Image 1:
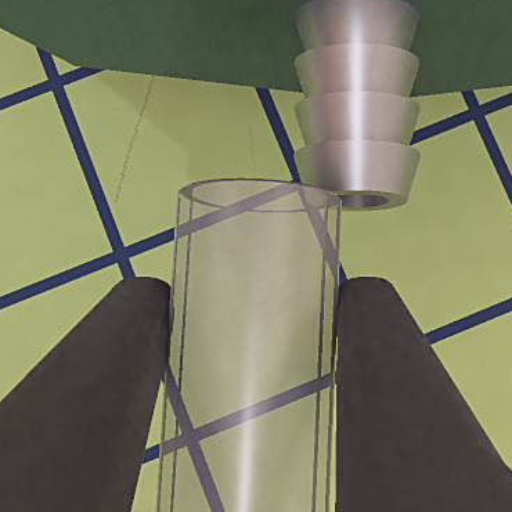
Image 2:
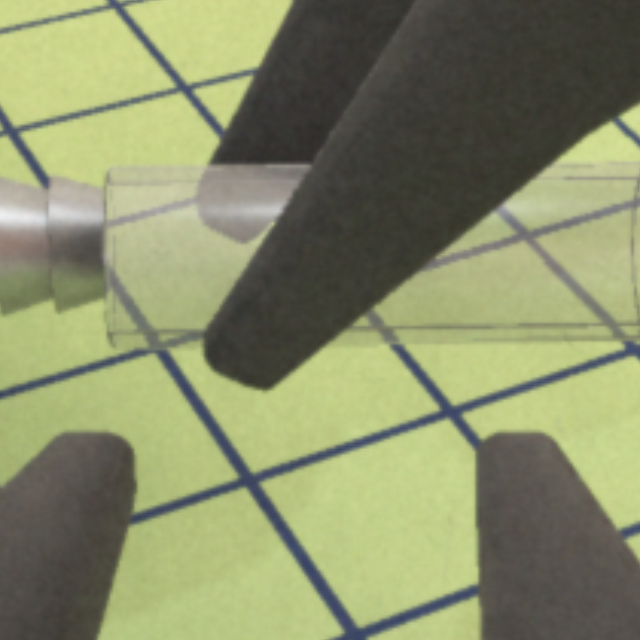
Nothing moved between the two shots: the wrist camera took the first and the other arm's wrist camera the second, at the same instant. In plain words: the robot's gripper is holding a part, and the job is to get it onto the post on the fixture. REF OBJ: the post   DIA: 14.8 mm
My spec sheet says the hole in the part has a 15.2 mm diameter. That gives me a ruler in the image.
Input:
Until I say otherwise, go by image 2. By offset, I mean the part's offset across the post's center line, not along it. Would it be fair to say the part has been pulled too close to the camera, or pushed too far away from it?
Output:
pulled

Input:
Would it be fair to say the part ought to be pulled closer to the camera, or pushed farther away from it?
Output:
pushed

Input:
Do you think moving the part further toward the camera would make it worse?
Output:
Yes

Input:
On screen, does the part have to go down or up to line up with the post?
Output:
Up

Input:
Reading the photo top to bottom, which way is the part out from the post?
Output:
Toward the bottom

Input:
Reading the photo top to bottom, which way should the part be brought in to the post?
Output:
Toward the top

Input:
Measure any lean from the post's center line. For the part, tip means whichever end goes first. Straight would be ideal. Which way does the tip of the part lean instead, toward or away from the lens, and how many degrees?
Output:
Away from the lens, 2°

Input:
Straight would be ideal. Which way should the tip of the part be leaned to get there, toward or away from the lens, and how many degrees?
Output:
Toward the lens, 2°

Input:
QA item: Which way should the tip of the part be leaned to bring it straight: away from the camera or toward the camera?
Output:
The tip should be leaned 2° toward the camera.
